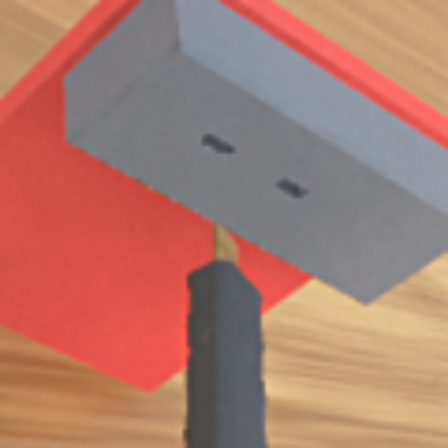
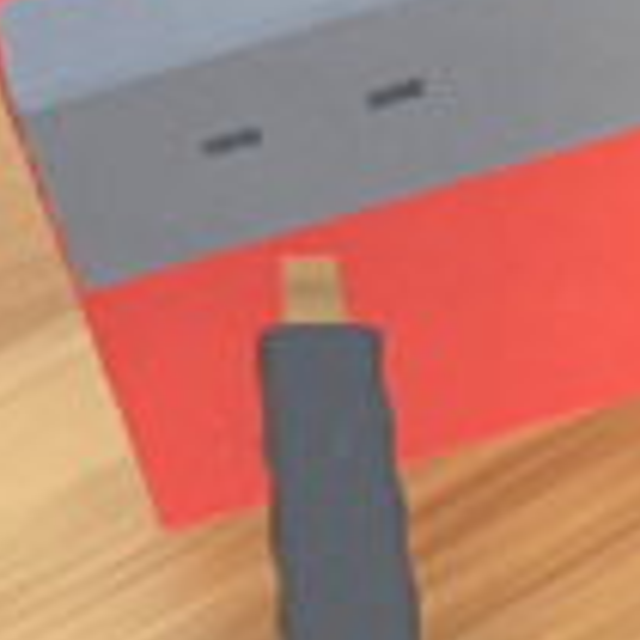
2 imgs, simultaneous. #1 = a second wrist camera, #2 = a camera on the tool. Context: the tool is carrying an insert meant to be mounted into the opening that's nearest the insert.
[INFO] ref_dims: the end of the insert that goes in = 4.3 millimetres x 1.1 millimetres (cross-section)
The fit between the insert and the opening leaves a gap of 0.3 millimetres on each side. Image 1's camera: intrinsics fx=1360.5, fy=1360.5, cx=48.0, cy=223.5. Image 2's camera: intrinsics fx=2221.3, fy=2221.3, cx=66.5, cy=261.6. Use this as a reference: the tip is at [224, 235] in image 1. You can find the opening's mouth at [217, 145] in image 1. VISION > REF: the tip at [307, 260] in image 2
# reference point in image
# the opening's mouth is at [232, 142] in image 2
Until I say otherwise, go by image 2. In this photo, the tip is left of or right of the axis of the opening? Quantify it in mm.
Right, 2.5 mm
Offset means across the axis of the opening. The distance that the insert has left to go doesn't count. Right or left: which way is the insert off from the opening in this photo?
It's off to the right.
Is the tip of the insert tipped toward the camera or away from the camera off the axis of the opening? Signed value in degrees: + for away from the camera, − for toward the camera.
3
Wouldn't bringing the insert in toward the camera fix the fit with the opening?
Yes
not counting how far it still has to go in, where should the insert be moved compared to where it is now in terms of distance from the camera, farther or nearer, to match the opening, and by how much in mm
nearer, 3.3 mm
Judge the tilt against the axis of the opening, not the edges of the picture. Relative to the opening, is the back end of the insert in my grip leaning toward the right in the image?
No
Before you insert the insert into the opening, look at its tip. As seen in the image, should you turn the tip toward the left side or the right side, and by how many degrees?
The left side, 9 degrees
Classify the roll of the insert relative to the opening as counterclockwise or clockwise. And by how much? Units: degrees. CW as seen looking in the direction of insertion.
Unclear from this view: somewhere between 31° clockwise and 2° clockwise. I'd look again from closer, or from another side.
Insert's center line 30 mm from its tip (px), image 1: [226, 424]
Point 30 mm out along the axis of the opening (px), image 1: [242, 339]
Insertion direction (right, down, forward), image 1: [-0.01, -0.75, 0.67]
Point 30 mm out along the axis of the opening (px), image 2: [327, 432]
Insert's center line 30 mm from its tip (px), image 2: [343, 584]
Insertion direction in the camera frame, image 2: [-0.16, -0.68, 0.71]
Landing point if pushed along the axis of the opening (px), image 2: [274, 162]
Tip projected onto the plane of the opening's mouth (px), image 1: [216, 169]
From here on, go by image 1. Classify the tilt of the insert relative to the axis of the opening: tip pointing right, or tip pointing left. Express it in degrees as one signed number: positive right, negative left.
4
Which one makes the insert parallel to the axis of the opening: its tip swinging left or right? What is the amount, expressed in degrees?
Left, 4°
